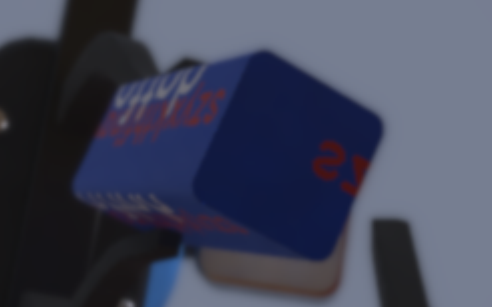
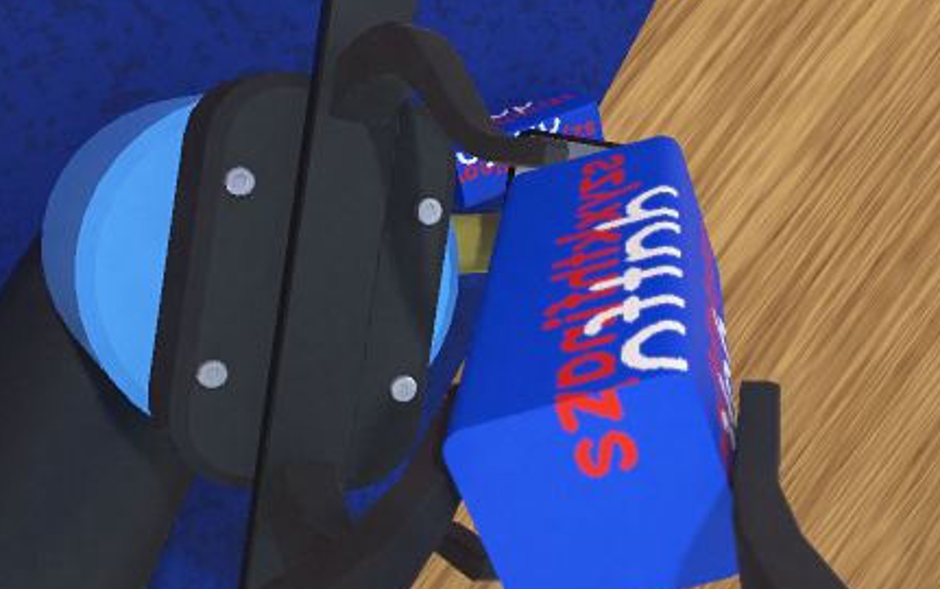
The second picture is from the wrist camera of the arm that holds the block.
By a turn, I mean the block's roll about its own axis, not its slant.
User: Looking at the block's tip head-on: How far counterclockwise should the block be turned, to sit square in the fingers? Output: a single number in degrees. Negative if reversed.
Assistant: 13.9
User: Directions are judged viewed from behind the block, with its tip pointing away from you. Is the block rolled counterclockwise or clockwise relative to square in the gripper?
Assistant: counterclockwise
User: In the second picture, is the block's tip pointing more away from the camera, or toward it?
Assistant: away
